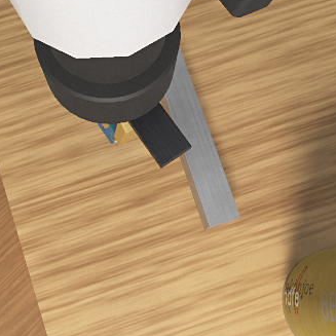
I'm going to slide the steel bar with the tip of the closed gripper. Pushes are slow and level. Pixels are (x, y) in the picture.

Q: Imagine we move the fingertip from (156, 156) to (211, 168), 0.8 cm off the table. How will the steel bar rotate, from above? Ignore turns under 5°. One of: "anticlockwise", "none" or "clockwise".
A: anticlockwise
